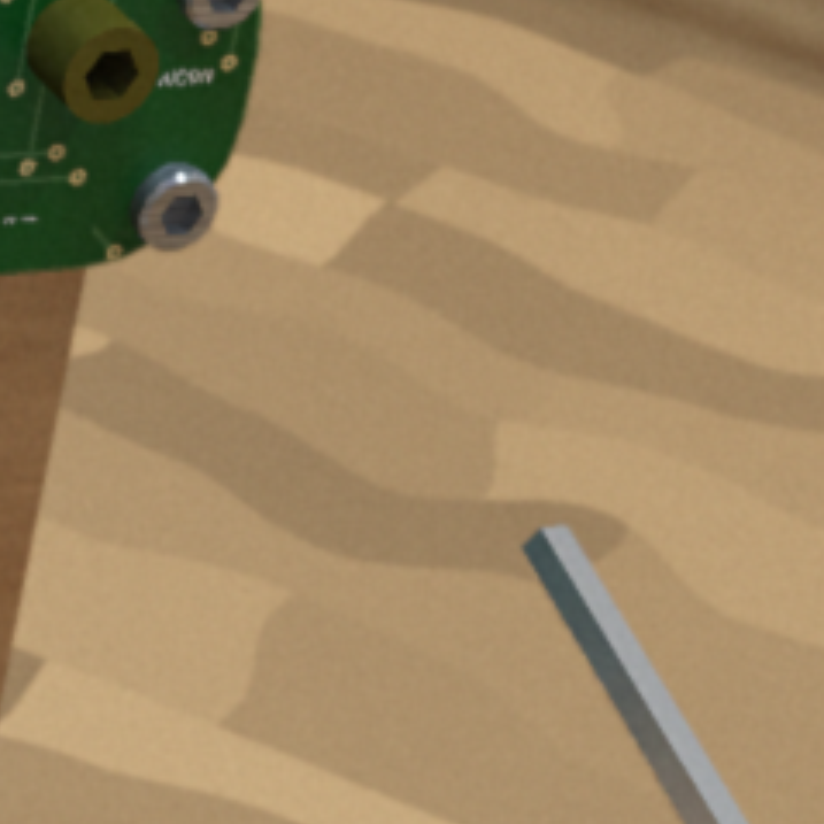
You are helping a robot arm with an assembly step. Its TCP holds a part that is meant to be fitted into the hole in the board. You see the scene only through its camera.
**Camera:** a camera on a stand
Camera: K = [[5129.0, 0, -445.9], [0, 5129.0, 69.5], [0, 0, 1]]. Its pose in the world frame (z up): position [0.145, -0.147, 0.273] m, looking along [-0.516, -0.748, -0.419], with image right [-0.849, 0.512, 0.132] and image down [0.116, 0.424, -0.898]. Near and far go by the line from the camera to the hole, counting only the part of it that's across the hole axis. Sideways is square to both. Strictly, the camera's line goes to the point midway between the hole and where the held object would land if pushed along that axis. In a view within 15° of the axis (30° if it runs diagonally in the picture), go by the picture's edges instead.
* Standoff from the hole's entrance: 28.8 mm

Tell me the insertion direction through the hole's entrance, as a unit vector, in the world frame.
[-0.15, -0.99, 0.00]

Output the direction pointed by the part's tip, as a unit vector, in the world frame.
[-0.24, -0.95, 0.19]

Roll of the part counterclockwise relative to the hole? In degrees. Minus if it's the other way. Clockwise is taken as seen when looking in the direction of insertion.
2

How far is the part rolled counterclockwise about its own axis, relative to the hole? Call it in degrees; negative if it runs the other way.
2
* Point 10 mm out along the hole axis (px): [180, 140]
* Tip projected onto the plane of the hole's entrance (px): [333, 339]
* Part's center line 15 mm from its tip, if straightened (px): [668, 660]

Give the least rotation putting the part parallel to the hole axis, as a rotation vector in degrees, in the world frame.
[11, -2, 6]
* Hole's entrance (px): [111, 75]

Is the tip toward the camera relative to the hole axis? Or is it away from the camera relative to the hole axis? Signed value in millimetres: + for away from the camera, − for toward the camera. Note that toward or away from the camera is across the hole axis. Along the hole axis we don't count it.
32.1

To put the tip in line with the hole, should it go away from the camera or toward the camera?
Toward

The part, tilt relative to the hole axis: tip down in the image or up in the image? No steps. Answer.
Up

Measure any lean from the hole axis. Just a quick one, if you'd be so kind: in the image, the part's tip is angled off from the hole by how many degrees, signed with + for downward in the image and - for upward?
-12°
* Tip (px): [545, 543]
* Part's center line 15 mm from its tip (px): [637, 696]
